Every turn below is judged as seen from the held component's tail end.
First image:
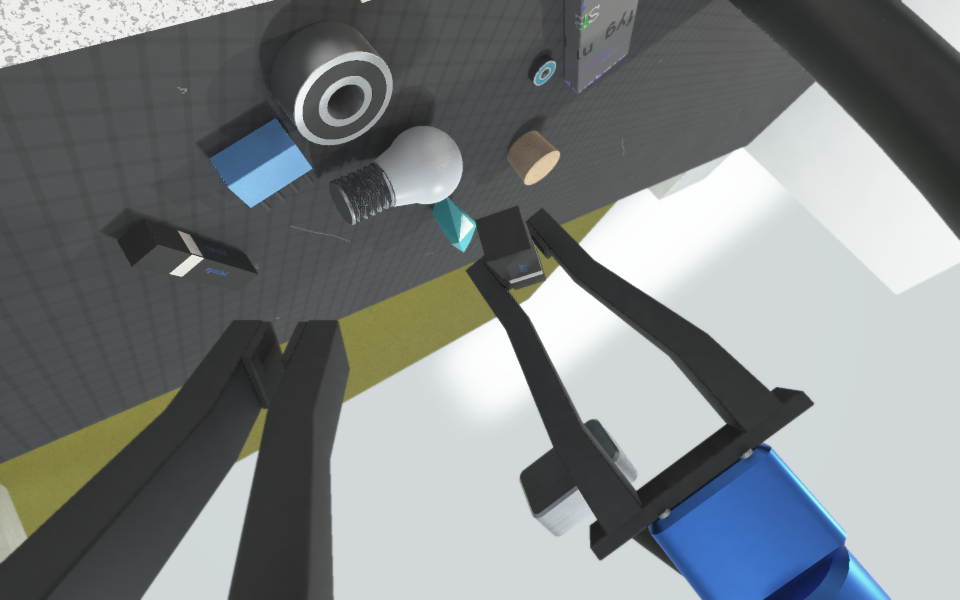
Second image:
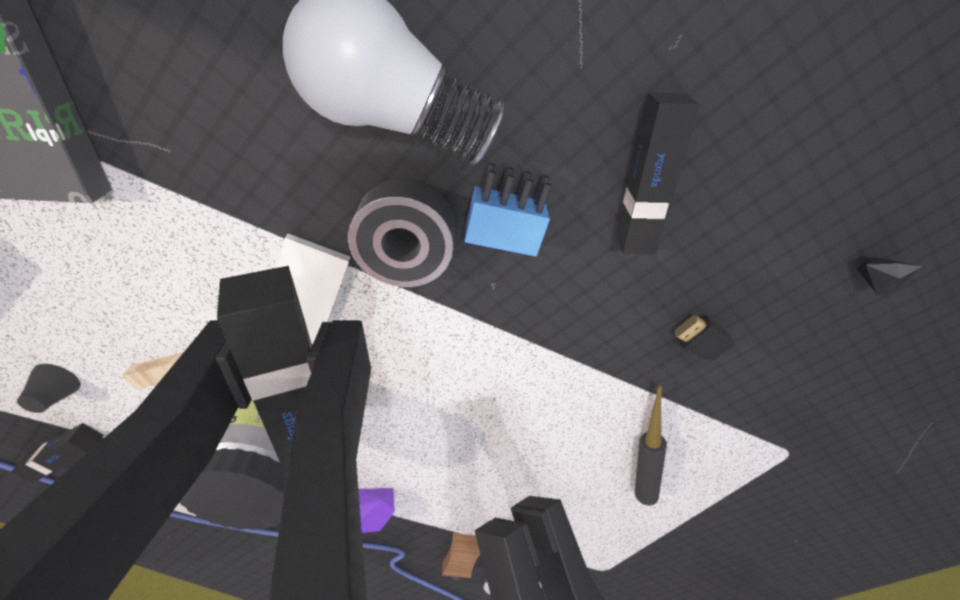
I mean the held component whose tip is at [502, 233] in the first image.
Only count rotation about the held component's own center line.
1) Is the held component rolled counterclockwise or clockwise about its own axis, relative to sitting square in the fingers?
Counterclockwise

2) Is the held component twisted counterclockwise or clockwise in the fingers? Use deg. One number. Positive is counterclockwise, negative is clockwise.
22
